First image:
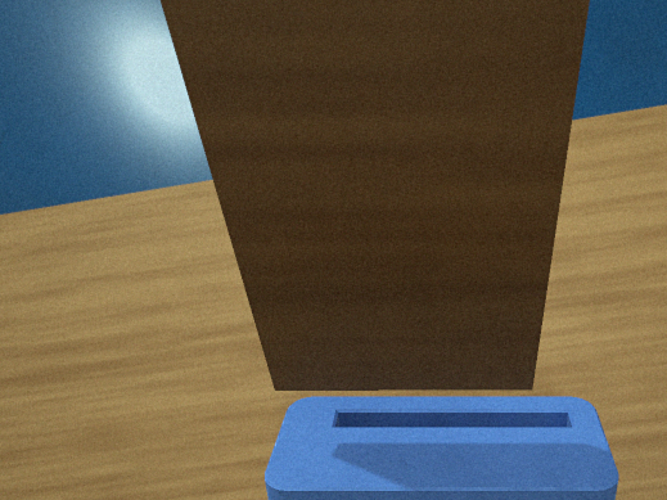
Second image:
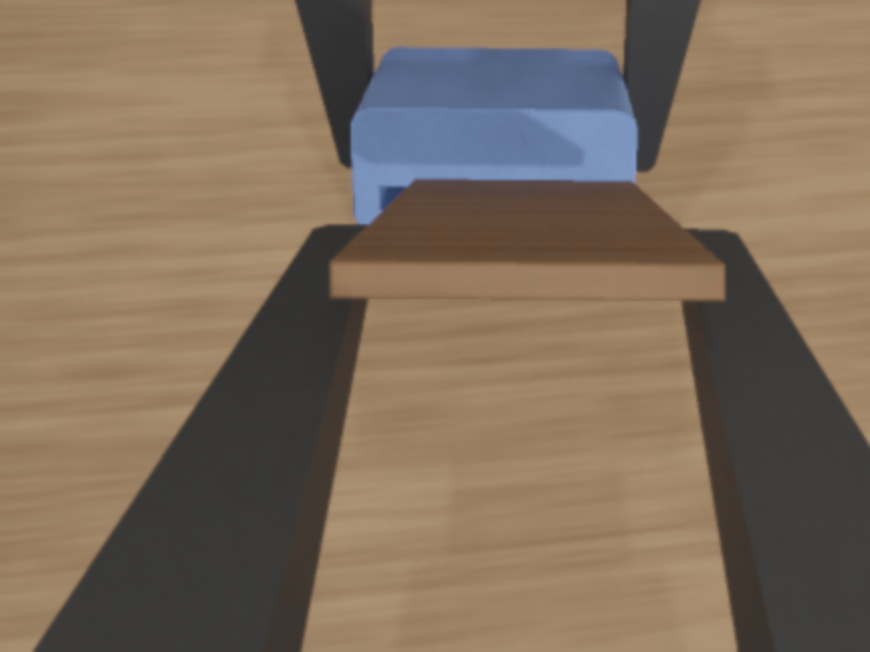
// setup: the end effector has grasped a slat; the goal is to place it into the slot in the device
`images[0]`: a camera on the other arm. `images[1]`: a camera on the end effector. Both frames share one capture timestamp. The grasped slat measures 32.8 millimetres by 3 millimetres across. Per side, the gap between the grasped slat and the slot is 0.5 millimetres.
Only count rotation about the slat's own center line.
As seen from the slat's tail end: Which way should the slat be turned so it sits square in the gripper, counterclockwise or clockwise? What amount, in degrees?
Clockwise, 0.1°
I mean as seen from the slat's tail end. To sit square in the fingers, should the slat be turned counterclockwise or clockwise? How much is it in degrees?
Clockwise, 0.1°
